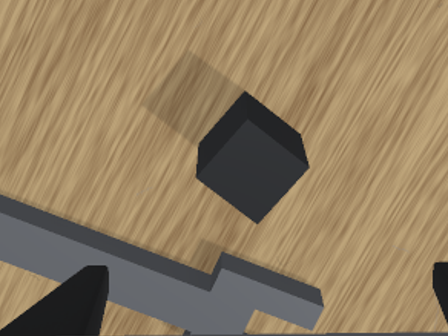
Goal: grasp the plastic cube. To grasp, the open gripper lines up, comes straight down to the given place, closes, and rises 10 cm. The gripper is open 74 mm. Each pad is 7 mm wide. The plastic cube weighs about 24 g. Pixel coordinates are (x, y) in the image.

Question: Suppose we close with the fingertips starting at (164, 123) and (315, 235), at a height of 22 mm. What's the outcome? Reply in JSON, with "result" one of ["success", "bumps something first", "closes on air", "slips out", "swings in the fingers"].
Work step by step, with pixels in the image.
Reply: Way in: clear.
The fingers overlap it by 8 mm from their tips.
Width at the pads: 29 mm
Once gripped, the pads press on it head-on.
Weight: about 24 g
Center of mass: (251, 154), 8 mm horizontally from the middle of where it's gripped
The pads can hold that.
Answer: {"result": "success"}
